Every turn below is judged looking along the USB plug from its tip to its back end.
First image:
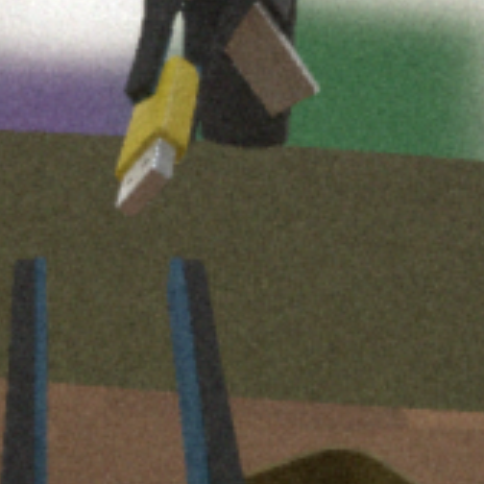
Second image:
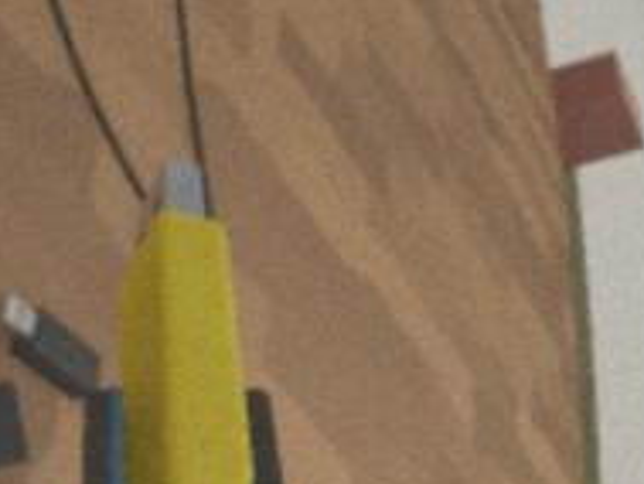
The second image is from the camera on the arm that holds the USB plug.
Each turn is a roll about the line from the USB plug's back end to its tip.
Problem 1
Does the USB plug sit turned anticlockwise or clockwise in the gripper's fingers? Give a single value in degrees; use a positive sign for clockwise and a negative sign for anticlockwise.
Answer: -18
